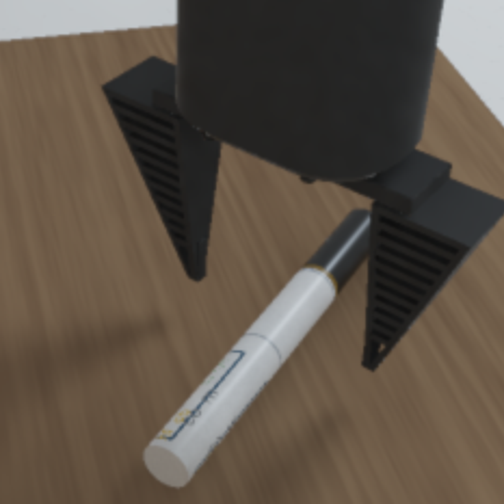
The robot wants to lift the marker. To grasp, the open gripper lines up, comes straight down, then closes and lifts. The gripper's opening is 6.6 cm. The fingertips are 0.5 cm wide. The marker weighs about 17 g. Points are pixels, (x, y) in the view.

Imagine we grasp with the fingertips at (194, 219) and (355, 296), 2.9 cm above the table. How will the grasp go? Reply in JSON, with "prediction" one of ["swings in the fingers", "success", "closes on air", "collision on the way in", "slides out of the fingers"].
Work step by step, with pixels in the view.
Way in: clear.
Between the pads: nothing. They close 1.3 cm short of it.
Answer: {"prediction": "closes on air"}
